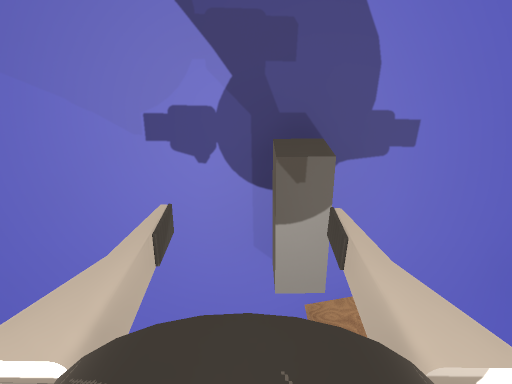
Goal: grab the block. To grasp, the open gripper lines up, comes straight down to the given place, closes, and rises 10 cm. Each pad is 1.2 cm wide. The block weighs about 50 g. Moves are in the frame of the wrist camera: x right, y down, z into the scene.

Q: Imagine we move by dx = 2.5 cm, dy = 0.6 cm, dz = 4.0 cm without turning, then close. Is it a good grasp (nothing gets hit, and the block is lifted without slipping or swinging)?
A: Yes

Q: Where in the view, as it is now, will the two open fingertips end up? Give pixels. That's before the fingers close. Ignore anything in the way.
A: (244, 223) and (362, 225)

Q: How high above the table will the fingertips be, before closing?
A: 2.1 cm

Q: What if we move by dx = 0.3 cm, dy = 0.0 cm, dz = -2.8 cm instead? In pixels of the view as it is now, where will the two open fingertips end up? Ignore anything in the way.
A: (159, 225) and (357, 229)

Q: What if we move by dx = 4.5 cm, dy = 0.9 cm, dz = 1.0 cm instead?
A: (290, 238) and (433, 241)
